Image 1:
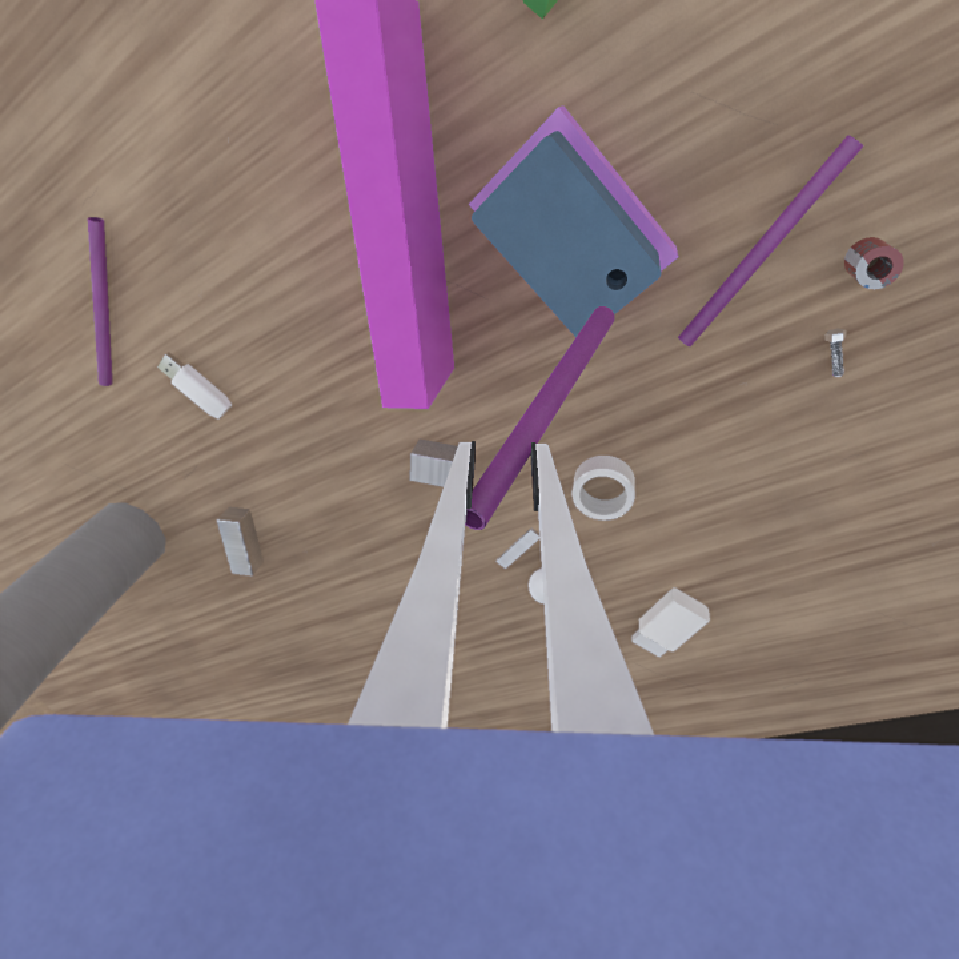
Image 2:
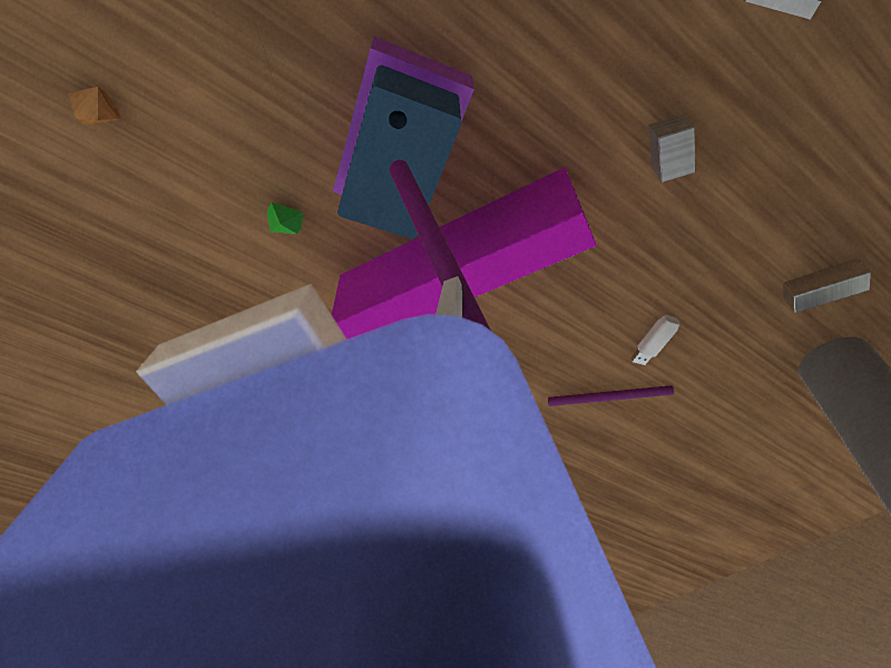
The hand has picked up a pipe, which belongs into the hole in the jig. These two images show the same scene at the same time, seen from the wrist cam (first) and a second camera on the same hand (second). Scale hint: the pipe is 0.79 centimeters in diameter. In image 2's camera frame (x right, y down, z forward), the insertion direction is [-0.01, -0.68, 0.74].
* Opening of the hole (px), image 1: [616, 279]
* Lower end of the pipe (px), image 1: [603, 316]
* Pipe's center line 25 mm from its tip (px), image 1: [579, 354]
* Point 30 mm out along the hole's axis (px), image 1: [614, 301]
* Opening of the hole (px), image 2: [397, 119]
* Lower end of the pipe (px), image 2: [398, 168]
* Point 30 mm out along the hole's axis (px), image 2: [394, 147]
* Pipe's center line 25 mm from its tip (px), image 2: [416, 205]
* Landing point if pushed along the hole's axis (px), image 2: [403, 124]
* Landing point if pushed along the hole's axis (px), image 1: [608, 282]

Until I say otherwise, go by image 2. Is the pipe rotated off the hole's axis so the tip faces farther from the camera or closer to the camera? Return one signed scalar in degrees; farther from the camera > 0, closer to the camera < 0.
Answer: -5

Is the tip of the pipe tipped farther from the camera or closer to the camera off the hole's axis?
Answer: Closer

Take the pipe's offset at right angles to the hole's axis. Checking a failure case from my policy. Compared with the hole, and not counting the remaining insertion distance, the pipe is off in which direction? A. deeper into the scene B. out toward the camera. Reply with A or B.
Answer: A
